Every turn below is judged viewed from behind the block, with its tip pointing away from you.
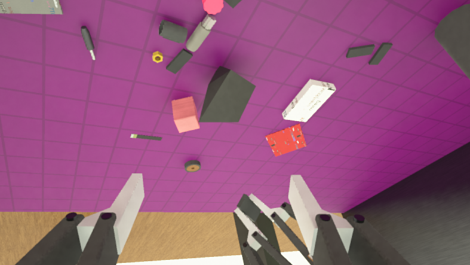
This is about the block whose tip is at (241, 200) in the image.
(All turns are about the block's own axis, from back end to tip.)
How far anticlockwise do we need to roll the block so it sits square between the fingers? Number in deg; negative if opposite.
+19
